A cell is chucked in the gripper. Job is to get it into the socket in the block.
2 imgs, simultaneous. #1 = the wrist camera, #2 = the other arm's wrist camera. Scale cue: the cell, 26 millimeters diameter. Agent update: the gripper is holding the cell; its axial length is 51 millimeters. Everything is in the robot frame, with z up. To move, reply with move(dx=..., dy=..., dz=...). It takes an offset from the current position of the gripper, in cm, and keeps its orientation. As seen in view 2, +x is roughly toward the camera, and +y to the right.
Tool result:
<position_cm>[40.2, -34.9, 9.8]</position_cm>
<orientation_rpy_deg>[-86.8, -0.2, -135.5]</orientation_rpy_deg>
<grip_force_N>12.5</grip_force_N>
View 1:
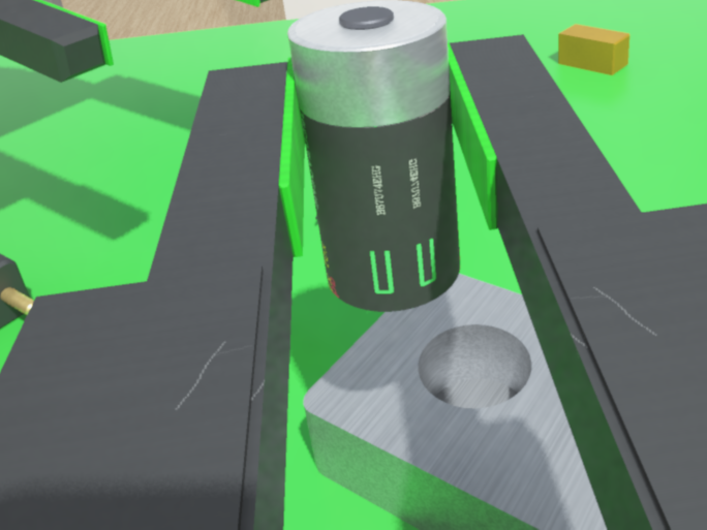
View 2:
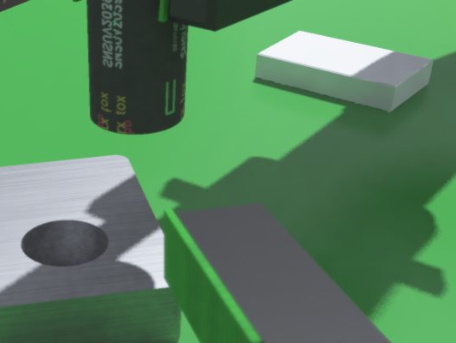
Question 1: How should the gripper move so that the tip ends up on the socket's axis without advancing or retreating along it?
move(dx=-0.3, dy=-2.1, dz=0.0)
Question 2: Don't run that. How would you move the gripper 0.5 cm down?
move(dx=0.0, dy=0.0, dz=-0.5)
